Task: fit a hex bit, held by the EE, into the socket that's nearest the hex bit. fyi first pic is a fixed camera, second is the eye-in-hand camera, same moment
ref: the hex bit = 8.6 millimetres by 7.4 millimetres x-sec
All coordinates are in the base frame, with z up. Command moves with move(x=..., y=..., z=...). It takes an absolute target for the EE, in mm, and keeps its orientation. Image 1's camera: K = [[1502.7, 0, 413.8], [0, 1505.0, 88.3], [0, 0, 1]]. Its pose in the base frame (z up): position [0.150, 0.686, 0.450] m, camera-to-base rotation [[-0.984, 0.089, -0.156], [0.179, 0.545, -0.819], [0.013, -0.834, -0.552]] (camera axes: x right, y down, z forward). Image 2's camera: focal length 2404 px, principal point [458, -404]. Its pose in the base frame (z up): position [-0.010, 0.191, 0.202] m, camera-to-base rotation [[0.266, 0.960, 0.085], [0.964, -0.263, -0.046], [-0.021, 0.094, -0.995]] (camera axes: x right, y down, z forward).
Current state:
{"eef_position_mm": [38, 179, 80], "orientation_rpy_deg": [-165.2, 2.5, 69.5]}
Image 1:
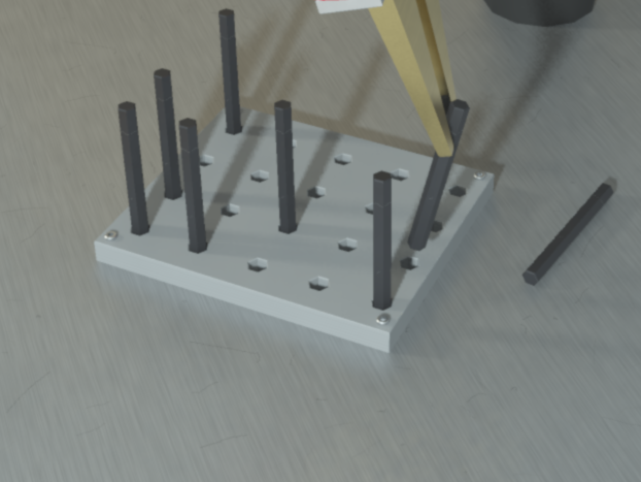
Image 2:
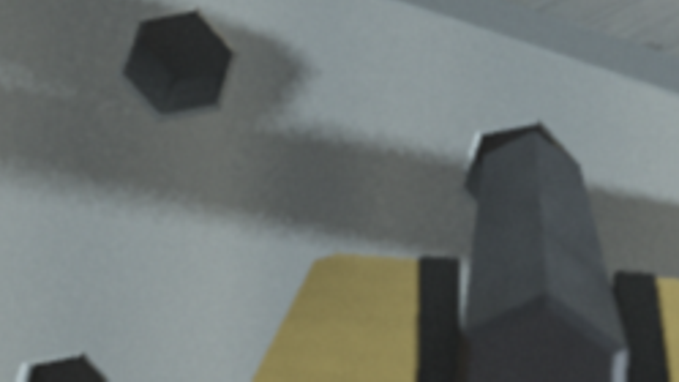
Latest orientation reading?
[-165.2, 2.5, 69.5]
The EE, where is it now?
[38, 179, 80]
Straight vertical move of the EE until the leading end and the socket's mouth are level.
move(x=38, y=179, z=69)
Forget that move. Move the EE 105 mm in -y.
move(x=38, y=74, z=80)
